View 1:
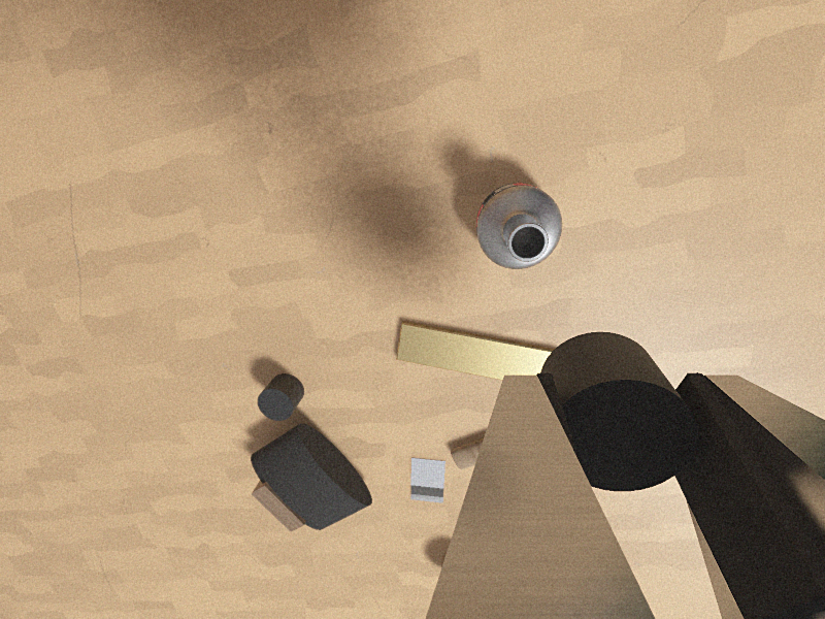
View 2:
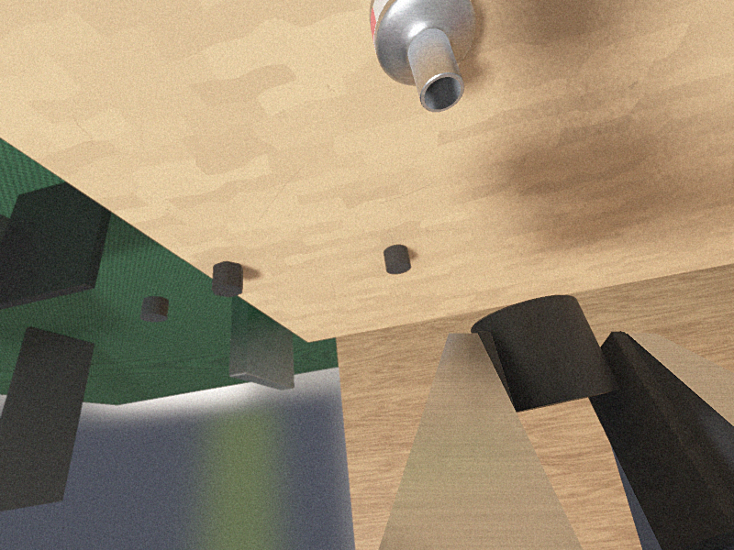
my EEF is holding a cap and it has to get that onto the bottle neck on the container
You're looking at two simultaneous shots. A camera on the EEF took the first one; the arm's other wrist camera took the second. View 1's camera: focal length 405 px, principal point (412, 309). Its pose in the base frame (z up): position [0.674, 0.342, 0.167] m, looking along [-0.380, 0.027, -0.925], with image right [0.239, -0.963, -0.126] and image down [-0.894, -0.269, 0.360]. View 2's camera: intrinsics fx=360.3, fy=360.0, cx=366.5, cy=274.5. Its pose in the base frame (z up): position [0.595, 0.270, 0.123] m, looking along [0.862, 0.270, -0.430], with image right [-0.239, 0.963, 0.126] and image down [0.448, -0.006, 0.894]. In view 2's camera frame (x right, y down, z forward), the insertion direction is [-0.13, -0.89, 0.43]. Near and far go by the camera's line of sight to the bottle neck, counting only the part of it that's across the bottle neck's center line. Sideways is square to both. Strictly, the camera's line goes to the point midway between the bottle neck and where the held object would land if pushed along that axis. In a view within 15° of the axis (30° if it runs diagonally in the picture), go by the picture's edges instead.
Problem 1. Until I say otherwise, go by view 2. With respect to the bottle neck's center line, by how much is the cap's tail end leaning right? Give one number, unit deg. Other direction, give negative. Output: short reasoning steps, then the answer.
Leading end at (521, 315)
10 mm back along its center line: (544, 373)
If it were straight, that would be at (540, 374)
The difference has a component of 4.0 px right
At about 6.73 px/mm, that's 4.0 / 6.73 = 0.6 mm
Its tail end leans asin(0.6 / 10) = 3° that way, so its leading end points left
So: 3

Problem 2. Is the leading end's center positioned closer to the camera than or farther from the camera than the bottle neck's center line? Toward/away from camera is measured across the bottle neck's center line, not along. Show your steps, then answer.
View 2: leading end at (521, 315), bottle neck at (442, 94)
View 1: leading end at (595, 380), bottle neck at (528, 242)
Let g be the gap along the axis, d the offset away from view 2's camera, and s the offset to the right in view 2
s ≈ 1.3 mm
In view 2 it looks 37.8 mm out along the axis: 0.66 g + 0.75 d - 0.01 s = 37.8
In view 1 it looks 24.9 mm out along the axis: 0.25 g - 0.95 d - 0.2 s = 24.9
Solving: g = 67.3 mm, d = -8.8 mm
So: closer

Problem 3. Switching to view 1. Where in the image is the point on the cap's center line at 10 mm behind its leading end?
(611, 417)

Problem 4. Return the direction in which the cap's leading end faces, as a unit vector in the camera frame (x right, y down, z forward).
[0.19, -0.36, 0.91]

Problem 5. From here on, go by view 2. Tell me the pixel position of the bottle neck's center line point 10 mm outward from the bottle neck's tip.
(450, 119)

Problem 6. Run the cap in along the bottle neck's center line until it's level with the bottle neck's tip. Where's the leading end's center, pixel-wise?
(438, 64)

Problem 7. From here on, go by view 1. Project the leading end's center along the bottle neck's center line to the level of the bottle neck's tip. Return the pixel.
(533, 269)

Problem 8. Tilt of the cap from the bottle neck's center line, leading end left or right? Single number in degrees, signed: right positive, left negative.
3

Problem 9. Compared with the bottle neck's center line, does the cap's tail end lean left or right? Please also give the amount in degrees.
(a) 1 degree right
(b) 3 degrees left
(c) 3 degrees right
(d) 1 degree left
b
